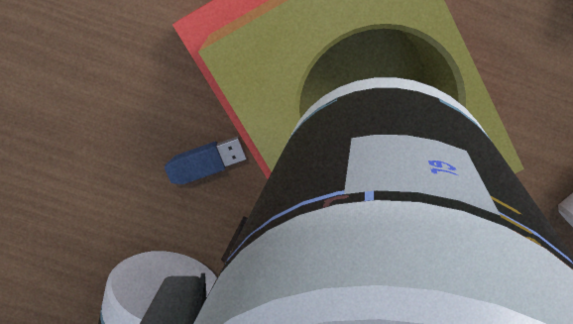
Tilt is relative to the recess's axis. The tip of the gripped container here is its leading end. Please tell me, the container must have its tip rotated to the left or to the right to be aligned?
To the left.

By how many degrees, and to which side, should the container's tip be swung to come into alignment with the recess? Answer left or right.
13 degrees, left

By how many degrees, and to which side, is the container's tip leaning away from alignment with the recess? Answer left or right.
13 degrees, right

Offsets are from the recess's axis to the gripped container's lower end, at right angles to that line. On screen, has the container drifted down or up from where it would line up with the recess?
Down

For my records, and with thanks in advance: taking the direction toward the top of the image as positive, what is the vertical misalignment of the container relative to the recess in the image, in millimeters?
-7 mm

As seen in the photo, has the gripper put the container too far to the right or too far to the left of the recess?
It has put it too far to the left.

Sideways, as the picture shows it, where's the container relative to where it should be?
Too far left

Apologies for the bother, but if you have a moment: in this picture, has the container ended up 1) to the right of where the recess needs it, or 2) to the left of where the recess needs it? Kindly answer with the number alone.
2
